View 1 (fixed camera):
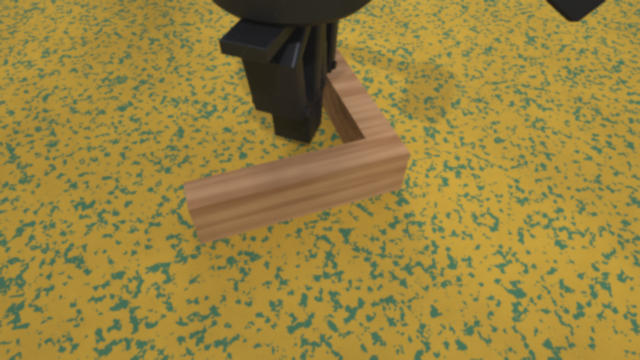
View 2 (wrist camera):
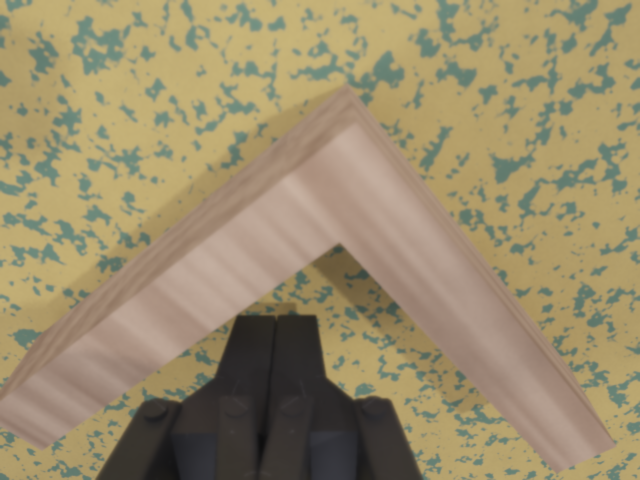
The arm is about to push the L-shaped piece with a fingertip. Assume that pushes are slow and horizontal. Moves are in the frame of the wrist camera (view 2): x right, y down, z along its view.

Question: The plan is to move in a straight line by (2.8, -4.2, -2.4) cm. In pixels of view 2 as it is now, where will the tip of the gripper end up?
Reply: (406, 164)

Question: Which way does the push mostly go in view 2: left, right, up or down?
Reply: up

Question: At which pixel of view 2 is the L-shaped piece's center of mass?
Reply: (320, 298)

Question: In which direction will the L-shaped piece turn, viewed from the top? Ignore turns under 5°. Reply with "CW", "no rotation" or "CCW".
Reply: no rotation
